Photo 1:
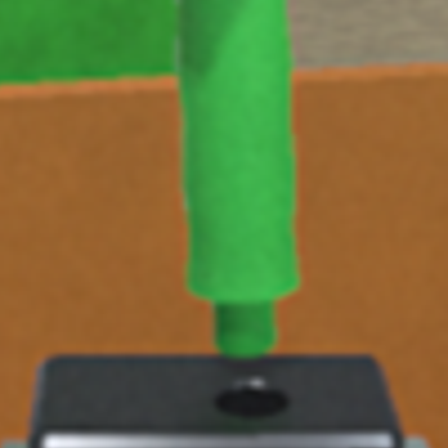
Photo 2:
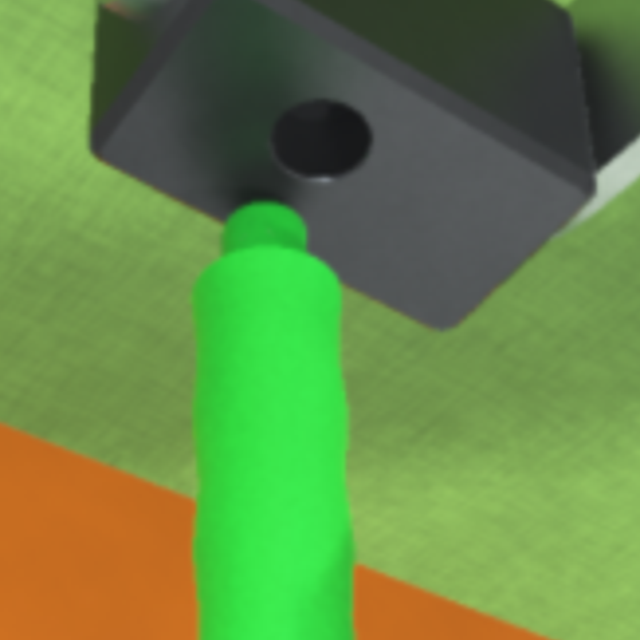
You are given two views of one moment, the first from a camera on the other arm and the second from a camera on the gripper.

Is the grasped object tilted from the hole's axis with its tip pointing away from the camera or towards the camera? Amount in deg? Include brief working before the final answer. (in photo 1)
If it were straight, the grasped object would be seen about 66° from end-on
It's seen about 68° from end-on
Its tail end leans 68 - 66 = 2° away from the camera, so its tip points towards the camera
Answer: towards, 2°
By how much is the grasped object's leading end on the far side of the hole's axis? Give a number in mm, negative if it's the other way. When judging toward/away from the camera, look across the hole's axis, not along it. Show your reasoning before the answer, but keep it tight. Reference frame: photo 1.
Photo 1: tip at x=245, y=345, hole at x=251, y=400
Photo 2: tip at x=264, y=231, hole at x=320, y=141
Let g be the gap along the axis, d the offset away from photo 1's camera, and s the offset to the right in photo 1
s ≈ -0.8 mm
In photo 1 it looks 5.8 mm out along the axis: 0.9 g + 0.44 d = 5.8
In photo 2 it looks -4.8 mm across the axis (right is positive): -0.66 d - 0.75 s = -4.8
Solving: g = 2.4 mm, d = 8.2 mm
Answer: 8.2
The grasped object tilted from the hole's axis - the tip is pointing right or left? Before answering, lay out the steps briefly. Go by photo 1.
Tip at x=245, y=345
30 mm back along its center line: x=234, y=68
If it were straight, that would be at x=250, y=72
The difference has a component of 16.7 px left
At about 9.92 px/mm, that's 16.7 / 9.92 = 1.7 mm
Its tail end leans asin(1.7 / 30) = 3° that way, so its tip points right
Answer: right
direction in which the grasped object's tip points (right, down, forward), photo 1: [0.06, 0.97, 0.25]
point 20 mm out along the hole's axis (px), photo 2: x=327, y=331
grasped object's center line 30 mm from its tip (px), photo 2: x=273, y=544
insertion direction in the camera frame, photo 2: [-0.02, -0.85, 0.52]
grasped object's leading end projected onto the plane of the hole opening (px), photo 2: x=264, y=210
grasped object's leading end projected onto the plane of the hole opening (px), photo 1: x=244, y=365
